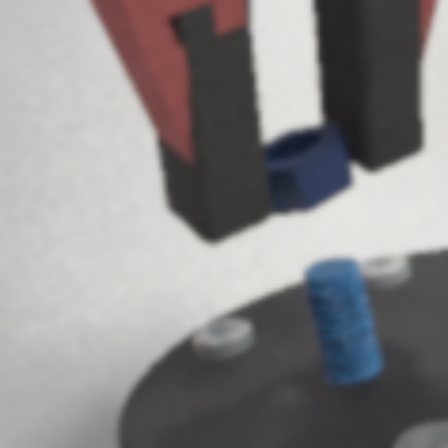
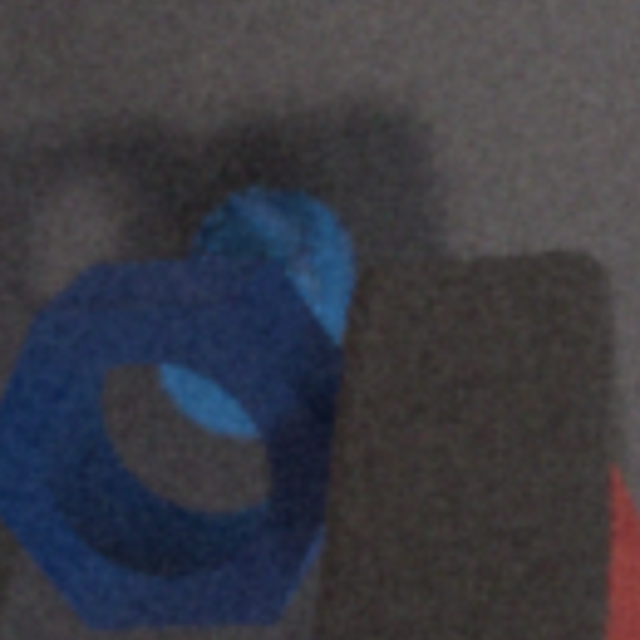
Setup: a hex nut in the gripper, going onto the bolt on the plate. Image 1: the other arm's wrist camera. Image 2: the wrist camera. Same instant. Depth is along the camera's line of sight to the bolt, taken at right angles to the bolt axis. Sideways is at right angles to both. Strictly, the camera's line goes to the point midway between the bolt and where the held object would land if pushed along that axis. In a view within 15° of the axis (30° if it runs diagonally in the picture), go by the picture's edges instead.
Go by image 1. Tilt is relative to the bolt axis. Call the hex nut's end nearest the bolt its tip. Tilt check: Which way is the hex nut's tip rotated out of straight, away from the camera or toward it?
The tip is rotated 5° away from the camera.
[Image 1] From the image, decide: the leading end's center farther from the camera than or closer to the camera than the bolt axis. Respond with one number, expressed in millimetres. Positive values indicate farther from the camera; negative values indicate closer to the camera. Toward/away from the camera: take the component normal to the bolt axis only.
0.4
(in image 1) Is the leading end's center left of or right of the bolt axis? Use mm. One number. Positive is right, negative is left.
-0.5
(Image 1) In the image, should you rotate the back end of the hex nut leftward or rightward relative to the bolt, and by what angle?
Rightward, 8°
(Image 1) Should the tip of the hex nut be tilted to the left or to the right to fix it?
The tip should be tilted to the left.
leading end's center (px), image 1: (308,192)
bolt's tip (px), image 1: (329,265)
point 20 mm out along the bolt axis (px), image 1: (285,72)
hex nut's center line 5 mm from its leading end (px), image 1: (290,147)
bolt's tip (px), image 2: (242,354)
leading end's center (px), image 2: (206,411)
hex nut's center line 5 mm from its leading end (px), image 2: (158,470)
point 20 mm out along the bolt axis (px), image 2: (162,580)
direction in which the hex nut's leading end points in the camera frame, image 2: [0.10, -0.34, 0.93]
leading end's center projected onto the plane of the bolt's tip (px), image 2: (234,338)
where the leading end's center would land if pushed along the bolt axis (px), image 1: (325,265)
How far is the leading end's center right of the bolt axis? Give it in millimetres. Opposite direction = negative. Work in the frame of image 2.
-0.4
